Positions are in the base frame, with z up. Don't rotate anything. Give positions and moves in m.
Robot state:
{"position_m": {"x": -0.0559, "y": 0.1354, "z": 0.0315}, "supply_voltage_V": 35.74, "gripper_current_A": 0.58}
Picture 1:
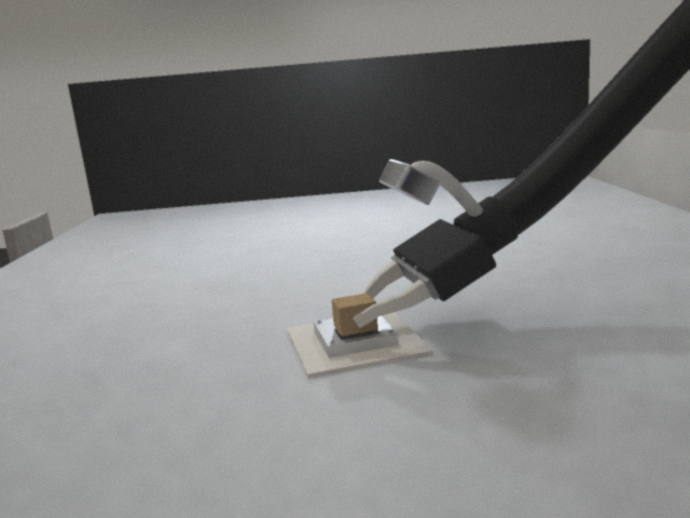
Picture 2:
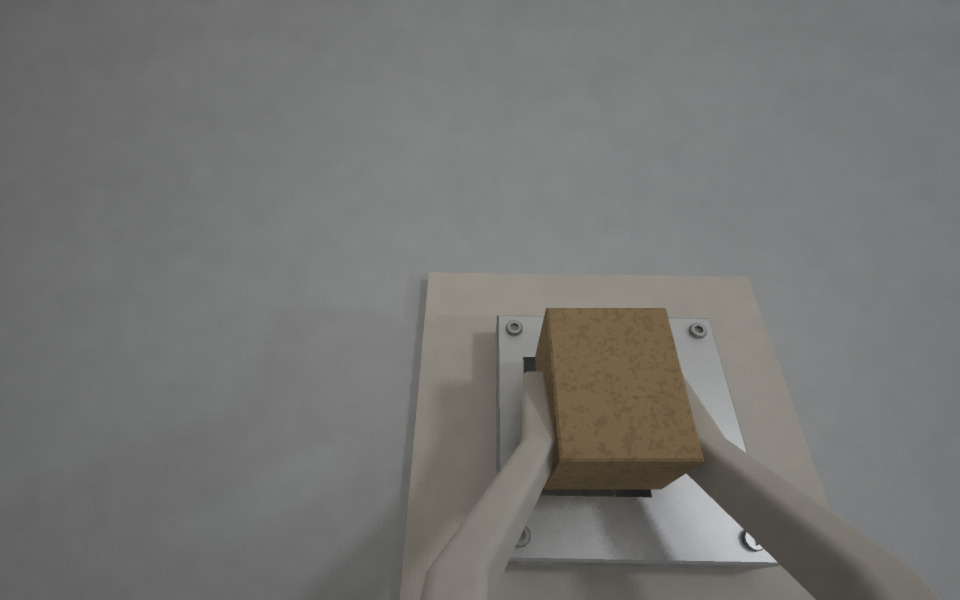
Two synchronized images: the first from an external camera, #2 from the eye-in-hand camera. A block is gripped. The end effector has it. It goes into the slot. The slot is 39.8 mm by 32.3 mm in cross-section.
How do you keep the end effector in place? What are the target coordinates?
{"x": -0.0559, "y": 0.1354, "z": 0.0315}
